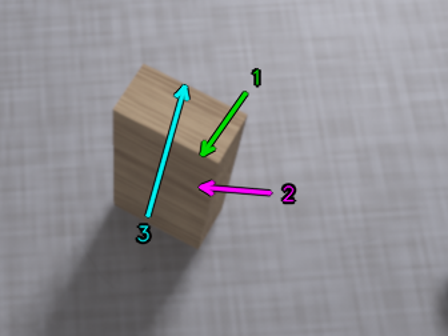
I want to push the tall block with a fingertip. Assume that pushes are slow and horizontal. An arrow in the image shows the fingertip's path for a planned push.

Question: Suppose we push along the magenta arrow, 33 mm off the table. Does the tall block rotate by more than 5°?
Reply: No.
